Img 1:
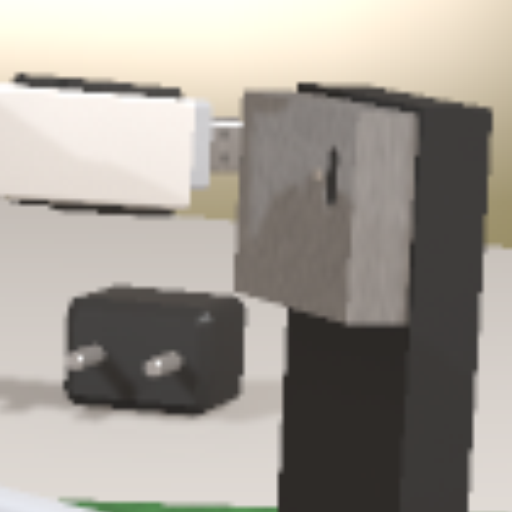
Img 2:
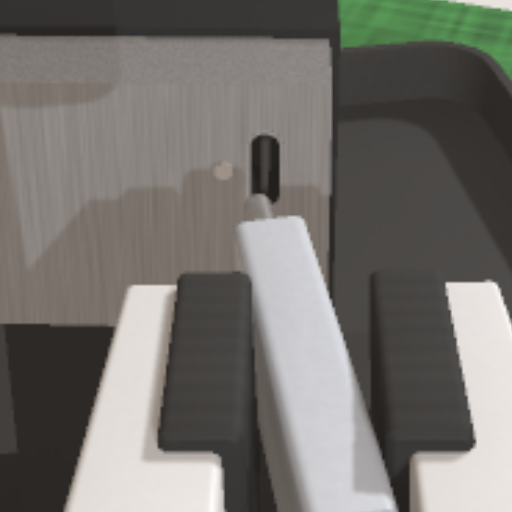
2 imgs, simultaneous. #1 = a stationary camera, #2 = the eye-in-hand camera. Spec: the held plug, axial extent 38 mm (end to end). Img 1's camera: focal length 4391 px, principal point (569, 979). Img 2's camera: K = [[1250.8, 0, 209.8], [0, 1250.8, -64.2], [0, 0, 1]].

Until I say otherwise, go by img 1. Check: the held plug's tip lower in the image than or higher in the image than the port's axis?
Higher
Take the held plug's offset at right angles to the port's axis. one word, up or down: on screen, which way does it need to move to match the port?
down
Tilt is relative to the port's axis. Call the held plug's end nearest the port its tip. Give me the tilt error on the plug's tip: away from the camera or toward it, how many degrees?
Away from the camera, 10°
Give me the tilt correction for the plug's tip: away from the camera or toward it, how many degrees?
Toward the camera, 10°
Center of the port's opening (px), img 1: (332, 177)
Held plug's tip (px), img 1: (236, 145)
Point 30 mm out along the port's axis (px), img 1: (153, 173)
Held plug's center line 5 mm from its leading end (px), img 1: (209, 145)
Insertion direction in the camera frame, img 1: [0.86, -0.08, 0.51]
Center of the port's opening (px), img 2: (265, 170)
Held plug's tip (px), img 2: (257, 230)
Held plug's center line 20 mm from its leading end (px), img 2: (299, 383)
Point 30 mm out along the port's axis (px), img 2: (259, 374)
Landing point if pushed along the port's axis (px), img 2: (260, 134)
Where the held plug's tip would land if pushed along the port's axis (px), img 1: (332, 147)
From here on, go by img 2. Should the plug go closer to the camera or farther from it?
Farther
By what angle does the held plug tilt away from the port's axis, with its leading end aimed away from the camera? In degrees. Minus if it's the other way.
1
